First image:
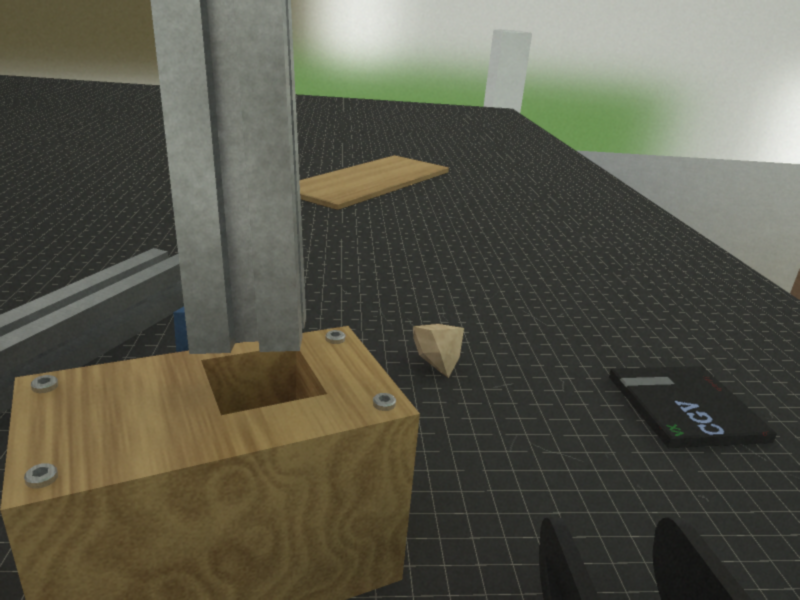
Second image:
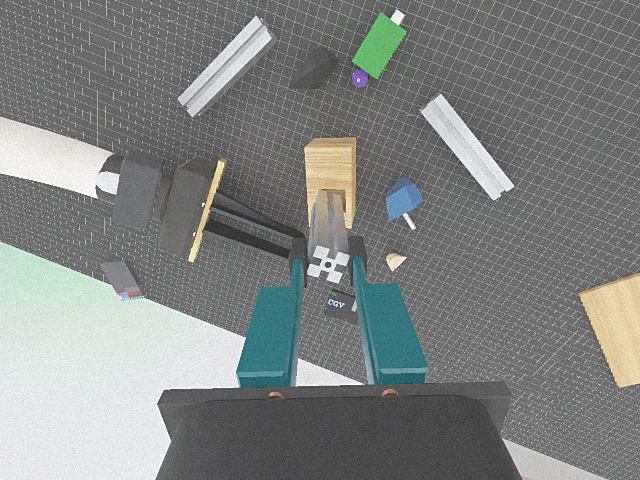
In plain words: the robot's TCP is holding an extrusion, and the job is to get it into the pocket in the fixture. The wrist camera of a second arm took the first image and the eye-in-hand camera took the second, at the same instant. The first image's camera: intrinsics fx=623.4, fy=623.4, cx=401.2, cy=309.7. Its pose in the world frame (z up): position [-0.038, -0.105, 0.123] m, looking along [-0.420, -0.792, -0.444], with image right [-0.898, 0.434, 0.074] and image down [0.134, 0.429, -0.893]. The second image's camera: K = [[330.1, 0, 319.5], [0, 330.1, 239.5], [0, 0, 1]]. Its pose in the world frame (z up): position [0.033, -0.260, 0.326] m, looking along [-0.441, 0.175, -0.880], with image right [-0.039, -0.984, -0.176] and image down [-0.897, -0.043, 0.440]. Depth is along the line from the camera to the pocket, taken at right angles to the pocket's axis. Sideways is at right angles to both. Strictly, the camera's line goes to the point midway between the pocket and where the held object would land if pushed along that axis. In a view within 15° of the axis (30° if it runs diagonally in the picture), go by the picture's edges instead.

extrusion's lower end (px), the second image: (325, 203)
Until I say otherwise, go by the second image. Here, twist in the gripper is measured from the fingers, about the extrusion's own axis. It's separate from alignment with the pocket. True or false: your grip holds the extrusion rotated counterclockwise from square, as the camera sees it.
False
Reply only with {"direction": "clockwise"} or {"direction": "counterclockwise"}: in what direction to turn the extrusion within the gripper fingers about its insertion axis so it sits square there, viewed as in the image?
{"direction": "counterclockwise"}
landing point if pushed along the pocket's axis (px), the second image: (328, 197)
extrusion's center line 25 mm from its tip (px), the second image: (326, 213)
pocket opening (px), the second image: (333, 201)
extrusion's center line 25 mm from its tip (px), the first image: (243, 208)
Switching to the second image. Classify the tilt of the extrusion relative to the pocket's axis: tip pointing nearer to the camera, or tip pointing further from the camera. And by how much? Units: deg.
4 degrees further
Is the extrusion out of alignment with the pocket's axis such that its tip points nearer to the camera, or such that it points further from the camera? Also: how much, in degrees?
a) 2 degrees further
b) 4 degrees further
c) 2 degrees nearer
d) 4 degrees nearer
b
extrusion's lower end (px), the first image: (252, 334)
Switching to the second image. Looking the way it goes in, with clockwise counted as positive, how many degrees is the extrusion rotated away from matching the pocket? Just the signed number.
+21
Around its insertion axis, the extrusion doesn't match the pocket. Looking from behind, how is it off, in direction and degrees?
Clockwise by 21°
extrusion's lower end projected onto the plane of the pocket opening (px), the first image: (254, 390)
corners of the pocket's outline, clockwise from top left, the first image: (200, 360), (296, 344), (327, 394), (221, 415)
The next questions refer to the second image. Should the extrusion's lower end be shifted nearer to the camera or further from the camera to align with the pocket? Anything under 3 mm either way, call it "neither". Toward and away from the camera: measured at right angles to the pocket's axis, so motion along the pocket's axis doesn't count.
neither
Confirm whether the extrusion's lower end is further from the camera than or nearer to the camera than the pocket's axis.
nearer
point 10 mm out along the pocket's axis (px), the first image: (261, 336)
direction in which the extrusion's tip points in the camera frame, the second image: [0.00, -0.44, 0.90]
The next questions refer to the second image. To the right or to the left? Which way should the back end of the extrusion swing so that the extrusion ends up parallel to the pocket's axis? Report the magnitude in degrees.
9 degrees left
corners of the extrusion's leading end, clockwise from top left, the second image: (318, 188), (340, 196), (332, 216), (311, 209)
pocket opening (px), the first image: (262, 376)
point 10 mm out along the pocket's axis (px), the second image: (331, 204)
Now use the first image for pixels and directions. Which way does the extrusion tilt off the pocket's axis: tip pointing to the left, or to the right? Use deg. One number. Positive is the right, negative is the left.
2
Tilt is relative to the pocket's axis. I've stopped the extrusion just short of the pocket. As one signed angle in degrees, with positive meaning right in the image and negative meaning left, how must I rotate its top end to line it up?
2°
